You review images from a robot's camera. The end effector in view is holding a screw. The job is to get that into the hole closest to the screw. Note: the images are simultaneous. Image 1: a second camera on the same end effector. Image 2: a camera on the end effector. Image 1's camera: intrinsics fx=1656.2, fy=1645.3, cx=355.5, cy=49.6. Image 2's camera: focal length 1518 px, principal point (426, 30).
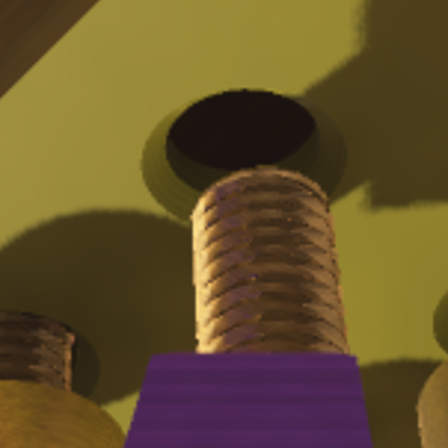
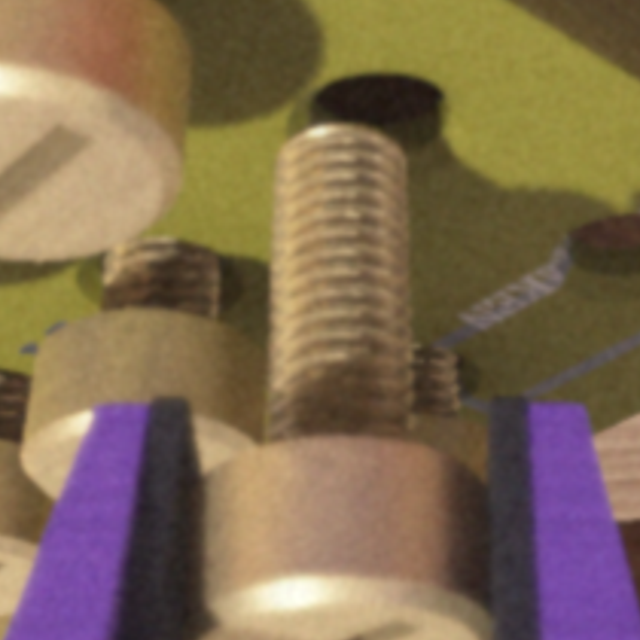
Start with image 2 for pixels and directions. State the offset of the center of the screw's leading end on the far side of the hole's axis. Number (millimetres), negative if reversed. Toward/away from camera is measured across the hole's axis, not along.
1

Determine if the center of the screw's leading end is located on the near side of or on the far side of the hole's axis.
far side

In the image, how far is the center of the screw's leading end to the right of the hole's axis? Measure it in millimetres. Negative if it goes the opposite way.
-3

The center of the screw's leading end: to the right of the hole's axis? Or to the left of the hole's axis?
left

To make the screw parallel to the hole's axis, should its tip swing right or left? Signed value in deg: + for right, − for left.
0.0
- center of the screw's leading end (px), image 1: (261, 211)
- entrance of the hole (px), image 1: (244, 162)
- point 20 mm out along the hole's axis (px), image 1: (262, 393)
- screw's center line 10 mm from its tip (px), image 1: (271, 321)
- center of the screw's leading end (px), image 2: (340, 160)
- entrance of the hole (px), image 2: (380, 130)
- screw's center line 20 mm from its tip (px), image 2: (339, 402)
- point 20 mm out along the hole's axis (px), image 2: (384, 367)
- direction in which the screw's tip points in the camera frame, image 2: [-0.03, -0.76, 0.65]
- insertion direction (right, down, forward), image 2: [-0.03, -0.76, 0.65]
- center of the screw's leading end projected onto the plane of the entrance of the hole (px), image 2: (341, 139)
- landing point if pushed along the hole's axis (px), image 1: (260, 191)
